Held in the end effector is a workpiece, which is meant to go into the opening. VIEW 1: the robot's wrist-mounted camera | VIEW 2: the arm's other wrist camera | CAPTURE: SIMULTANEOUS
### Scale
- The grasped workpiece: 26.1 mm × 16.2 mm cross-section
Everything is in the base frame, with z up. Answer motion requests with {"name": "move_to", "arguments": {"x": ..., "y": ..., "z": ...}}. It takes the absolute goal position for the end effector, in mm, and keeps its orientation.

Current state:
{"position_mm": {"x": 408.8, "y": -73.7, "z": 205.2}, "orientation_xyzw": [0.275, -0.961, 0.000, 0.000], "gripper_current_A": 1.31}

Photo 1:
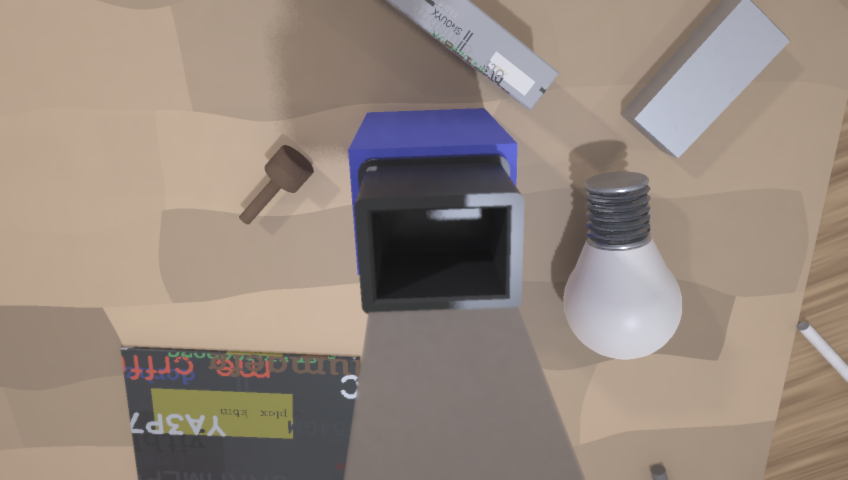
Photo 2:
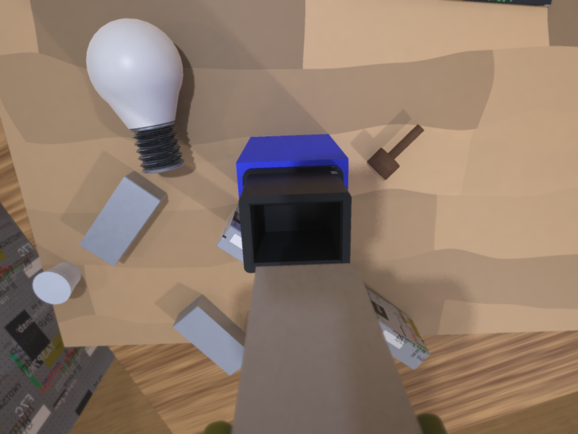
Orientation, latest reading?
[0.275, -0.961, 0.000, 0.000]

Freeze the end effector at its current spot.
{"name": "move_to", "arguments": {"x": 408.8, "y": -73.7, "z": 205.2}}
